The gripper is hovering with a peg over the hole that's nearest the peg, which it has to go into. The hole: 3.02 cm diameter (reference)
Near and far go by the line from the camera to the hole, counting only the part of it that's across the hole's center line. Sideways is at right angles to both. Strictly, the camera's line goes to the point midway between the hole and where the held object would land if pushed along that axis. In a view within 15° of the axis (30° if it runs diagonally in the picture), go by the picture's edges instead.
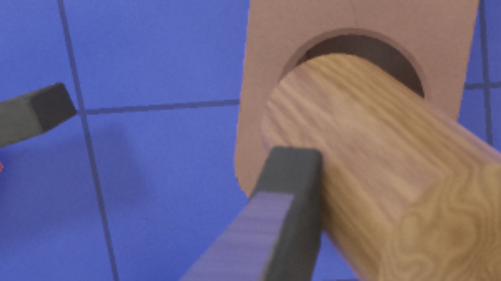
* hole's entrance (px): (354, 106)
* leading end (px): (333, 125)
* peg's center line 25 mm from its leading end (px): (379, 169)
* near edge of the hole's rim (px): (383, 42)
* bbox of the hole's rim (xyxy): [283, 35, 424, 173]
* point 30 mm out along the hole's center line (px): (336, 146)
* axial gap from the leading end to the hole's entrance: 15.9 mm
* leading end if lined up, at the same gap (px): (345, 125)
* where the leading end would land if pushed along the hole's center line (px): (343, 105)

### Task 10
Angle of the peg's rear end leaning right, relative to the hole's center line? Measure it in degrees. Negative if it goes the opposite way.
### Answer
+25

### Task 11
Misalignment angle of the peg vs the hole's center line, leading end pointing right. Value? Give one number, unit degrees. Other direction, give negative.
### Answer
-25

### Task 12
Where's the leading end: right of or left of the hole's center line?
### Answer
left

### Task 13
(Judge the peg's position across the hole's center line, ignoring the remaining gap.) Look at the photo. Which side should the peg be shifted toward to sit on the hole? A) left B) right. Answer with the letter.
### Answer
B
